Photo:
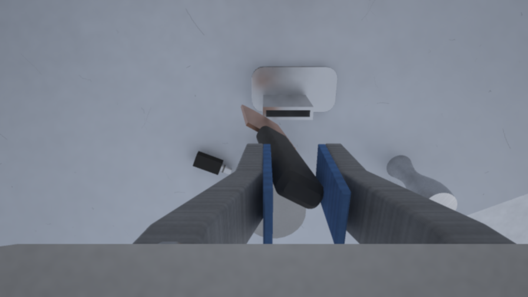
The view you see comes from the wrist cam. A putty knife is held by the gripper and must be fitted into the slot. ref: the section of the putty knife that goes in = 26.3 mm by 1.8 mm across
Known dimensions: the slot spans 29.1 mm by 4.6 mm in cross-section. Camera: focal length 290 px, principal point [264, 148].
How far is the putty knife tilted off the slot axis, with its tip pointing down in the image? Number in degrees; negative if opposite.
4
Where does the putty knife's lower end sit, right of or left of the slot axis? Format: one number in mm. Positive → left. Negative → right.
19.8
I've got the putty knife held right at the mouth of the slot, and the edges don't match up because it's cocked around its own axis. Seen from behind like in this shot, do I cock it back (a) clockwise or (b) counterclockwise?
b
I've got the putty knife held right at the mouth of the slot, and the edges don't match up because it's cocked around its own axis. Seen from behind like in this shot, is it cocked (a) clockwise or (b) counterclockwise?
a
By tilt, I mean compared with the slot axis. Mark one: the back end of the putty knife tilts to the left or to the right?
right
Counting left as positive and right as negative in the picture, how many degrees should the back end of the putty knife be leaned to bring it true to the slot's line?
7°
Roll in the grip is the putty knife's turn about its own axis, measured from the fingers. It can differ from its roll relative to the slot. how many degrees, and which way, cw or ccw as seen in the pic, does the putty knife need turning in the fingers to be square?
31° ccw
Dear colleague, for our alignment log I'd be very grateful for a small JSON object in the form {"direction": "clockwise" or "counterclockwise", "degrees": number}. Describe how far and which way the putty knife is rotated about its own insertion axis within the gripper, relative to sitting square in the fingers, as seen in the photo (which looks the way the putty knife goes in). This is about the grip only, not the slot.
{"direction": "clockwise", "degrees": 31}
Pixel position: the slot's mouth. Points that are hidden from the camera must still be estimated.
[288, 113]
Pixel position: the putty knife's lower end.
[258, 113]
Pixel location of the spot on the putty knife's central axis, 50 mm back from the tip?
[268, 132]
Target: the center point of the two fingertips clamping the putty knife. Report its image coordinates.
[293, 165]
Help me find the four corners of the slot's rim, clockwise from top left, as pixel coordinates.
[266, 110], [310, 110], [309, 116], [266, 116]
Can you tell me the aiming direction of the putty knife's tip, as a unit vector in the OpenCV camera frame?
[-0.12, -0.30, 0.94]
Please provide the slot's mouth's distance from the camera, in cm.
19.5 cm
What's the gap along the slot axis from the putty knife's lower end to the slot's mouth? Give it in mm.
3.0 mm
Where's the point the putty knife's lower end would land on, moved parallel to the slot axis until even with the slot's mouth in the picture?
[258, 112]
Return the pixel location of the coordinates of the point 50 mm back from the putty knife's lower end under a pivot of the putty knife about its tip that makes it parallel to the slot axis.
[256, 139]
